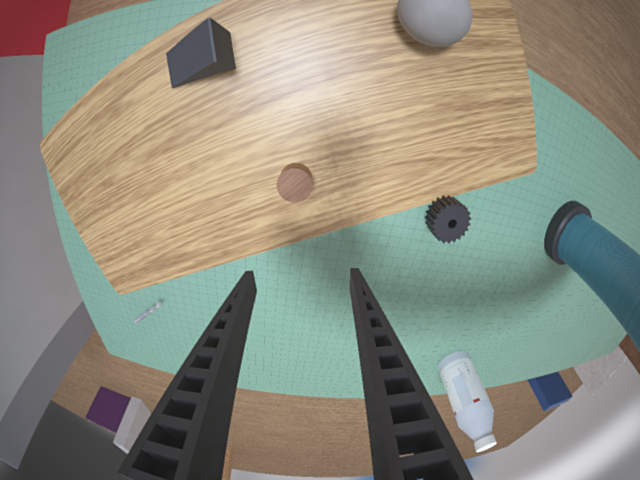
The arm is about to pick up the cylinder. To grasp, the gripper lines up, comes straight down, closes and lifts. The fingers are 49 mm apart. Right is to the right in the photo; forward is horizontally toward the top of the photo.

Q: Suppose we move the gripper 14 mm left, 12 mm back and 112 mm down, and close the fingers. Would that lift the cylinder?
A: No

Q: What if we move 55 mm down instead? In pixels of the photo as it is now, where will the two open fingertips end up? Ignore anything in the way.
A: (270, 232) and (341, 230)

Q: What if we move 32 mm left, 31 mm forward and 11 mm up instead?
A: (177, 238) and (281, 234)

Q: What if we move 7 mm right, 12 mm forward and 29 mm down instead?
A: (273, 234) and (357, 231)

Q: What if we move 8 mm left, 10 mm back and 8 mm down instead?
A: (245, 285) and (332, 284)

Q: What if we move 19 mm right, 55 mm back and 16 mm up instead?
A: (296, 368) and (377, 364)

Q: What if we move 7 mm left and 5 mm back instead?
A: (244, 287) and (336, 285)

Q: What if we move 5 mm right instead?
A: (264, 281) and (358, 278)

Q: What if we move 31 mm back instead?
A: (262, 322) and (346, 321)
